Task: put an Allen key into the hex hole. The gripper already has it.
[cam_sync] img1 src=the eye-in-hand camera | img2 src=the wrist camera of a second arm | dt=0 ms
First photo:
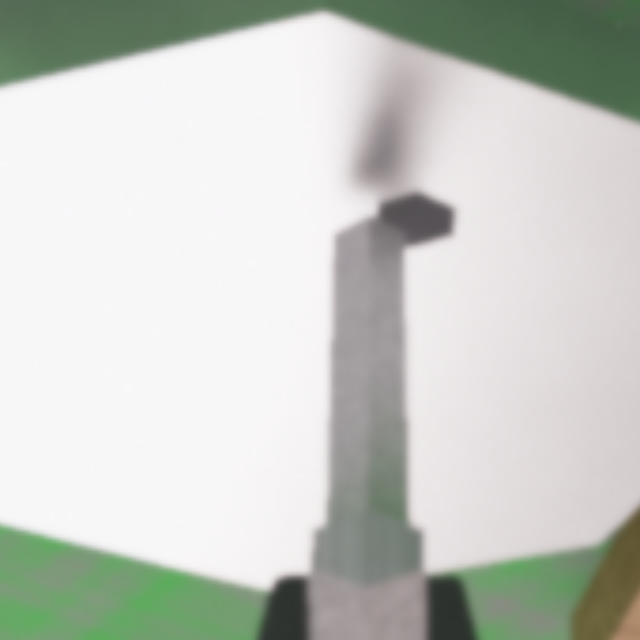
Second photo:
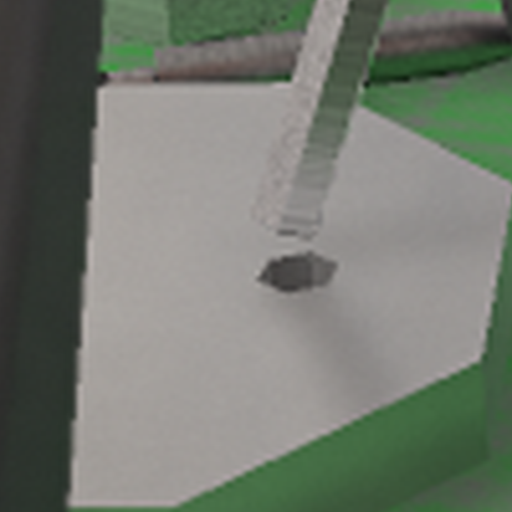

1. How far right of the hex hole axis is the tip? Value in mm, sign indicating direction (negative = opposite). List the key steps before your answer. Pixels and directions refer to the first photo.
Tip at (368, 249), hex hole at (415, 220)
Gap along the axis ≈ 3.2 mm
Pushed straight in, it lands at (368, 218)
Its miss has a component of 47.0 px left
Scale that way ≈ 11.68 px/mm
Offset = 47.0 / 11.68 = 4.0 mm
So: -4.0

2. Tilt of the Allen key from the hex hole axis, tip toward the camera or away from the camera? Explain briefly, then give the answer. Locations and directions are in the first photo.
If it were straight, the Allen key would be seen about 52° from end-on
It's seen about 30° from end-on
Its tail end leans 52 - 30 = 22° toward the camera, so its tip points away from the camera
So: Away

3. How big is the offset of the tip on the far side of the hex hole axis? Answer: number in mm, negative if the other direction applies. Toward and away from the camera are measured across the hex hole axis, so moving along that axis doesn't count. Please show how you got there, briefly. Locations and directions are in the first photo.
The first photo: tip at (368, 249), hex hole at (415, 220)
The second photo: tip at (284, 223), hex hole at (298, 272)
Let g be the gap along the axis, d the offset away from the first photo's camera, and s the offset to the right in the first photo
s ≈ -4.0 mm
In the first photo it looks 2.4 mm out along the axis: 0.78 g + 0.63 d + 0.01 s = 2.4
In the second photo it looks -0.9 mm across the axis (right is positive): -0.97 d + 0.25 s = -0.9
Solving: g = 3.2 mm, d = -0.1 mm
So: -0.1
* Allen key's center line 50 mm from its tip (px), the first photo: (367, 607)
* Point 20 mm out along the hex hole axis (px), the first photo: (414, 413)
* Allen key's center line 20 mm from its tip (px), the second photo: (344, 31)
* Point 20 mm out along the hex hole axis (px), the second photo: (280, 80)
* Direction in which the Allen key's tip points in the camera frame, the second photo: [-0.29, 0.94, 0.17]
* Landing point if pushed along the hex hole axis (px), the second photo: (287, 253)
